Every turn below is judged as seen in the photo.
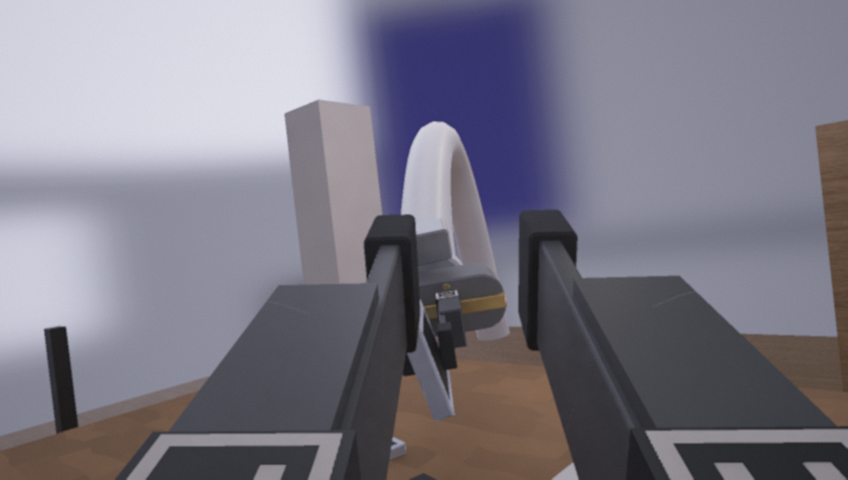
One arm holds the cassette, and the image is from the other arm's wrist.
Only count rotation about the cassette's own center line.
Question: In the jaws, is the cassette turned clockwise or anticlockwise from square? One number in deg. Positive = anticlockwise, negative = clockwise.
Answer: 12
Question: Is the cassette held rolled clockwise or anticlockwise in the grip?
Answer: anticlockwise
